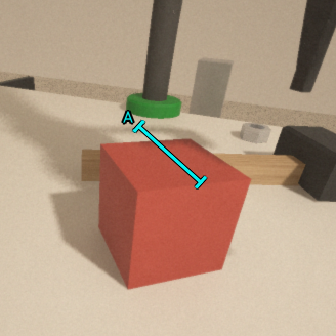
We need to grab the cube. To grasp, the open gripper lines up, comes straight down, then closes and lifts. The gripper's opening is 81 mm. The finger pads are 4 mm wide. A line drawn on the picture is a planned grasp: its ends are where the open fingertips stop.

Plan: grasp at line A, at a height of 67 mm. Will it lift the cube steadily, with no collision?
No.
